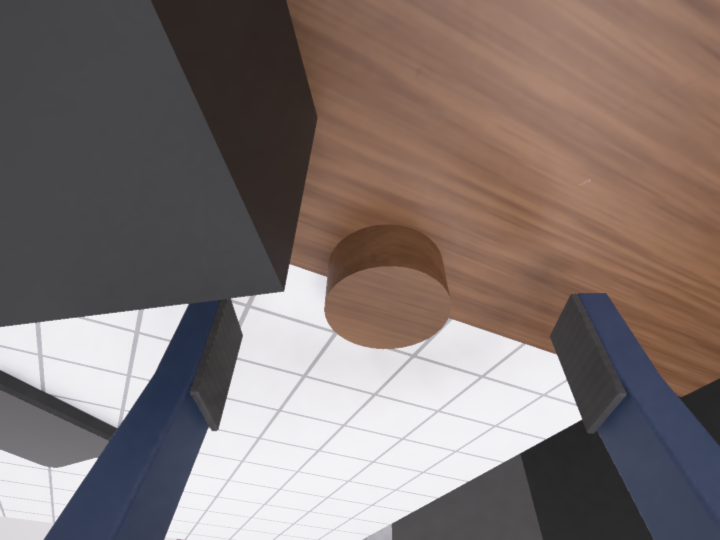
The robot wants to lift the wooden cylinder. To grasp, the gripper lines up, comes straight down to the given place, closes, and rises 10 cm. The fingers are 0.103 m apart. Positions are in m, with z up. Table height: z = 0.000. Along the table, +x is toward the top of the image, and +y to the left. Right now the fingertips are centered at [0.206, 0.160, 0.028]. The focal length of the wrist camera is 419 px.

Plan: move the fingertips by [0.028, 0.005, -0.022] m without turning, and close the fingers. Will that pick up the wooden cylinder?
No.

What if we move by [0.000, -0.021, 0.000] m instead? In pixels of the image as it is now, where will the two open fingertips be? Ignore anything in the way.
[301, 315] and [624, 315]

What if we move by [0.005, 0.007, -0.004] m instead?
[215, 294] and [538, 295]

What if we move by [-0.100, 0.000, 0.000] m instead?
[278, 447] and [491, 448]

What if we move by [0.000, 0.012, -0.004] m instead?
[204, 304] and [518, 304]

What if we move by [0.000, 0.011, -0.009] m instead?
[210, 295] and [517, 295]

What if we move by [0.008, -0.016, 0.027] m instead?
[270, 374] and [667, 376]
